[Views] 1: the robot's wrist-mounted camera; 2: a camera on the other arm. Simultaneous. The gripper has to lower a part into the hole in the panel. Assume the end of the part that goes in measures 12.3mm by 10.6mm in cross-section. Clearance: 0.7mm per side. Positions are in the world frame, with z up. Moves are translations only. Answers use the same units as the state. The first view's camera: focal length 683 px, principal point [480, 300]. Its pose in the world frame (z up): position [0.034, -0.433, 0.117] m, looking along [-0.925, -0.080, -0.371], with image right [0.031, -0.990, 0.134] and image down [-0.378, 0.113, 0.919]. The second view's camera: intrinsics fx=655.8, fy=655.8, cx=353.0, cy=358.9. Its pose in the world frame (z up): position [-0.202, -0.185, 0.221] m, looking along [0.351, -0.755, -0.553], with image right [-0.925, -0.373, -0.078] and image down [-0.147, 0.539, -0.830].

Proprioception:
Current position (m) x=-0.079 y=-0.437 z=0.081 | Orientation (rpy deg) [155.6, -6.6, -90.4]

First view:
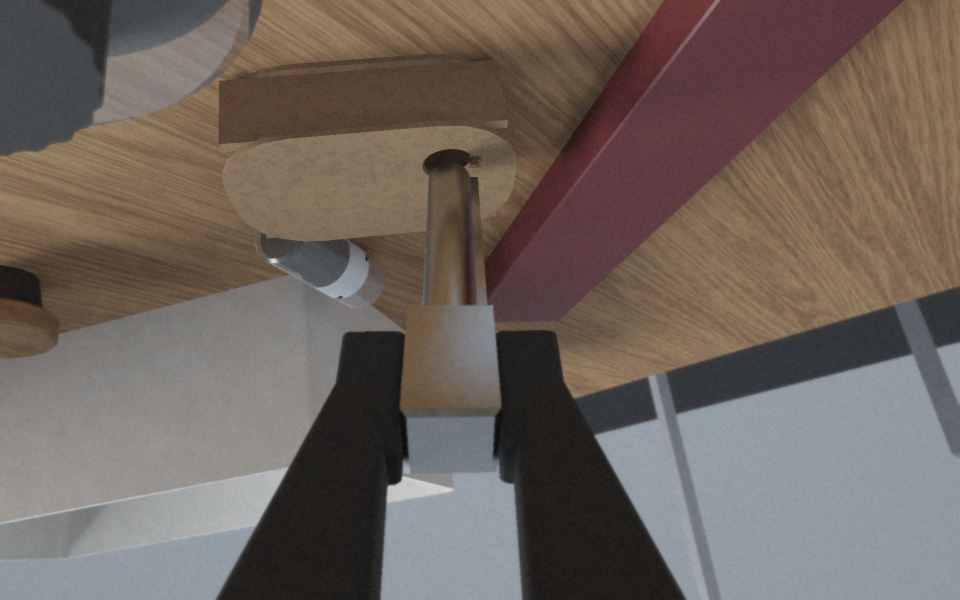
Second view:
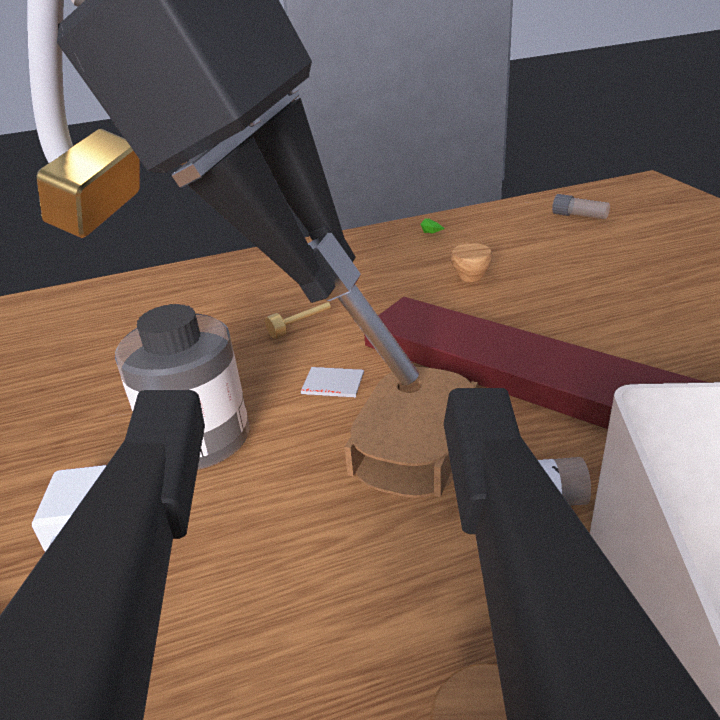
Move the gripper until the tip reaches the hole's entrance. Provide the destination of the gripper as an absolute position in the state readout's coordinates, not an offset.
x=-0.078 y=-0.437 z=0.077
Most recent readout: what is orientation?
[155.6, -6.6, -90.4]
